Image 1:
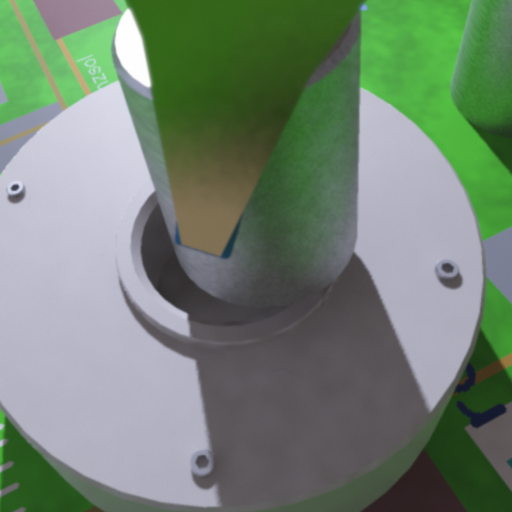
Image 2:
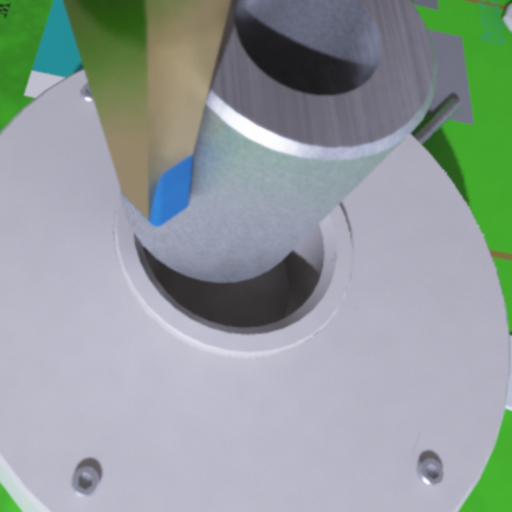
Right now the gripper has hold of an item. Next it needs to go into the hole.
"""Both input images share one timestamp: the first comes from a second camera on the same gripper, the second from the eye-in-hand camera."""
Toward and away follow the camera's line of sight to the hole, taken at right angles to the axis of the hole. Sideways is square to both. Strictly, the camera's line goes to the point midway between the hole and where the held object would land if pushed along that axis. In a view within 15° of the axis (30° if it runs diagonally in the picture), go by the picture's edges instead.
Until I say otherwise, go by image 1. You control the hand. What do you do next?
Tilt the item's top 3° right and 3° toward the camera, pivoting on its bottom. Shift the item 8.1 mm left and 2.1 mm away from the camera. Then slide it straight in.
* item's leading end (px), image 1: [262, 225]
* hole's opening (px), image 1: [225, 235]
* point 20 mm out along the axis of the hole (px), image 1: [218, 180]
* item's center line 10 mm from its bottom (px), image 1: [257, 196]
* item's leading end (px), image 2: [214, 190]
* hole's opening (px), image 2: [236, 231]
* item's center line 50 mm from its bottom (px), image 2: [299, 46]
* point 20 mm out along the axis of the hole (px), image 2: [263, 184]
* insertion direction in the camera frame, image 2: [-0.16, 0.53, 0.83]
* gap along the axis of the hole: 5.8 mm
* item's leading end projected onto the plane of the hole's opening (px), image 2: [208, 203]
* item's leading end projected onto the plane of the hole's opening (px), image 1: [263, 240]
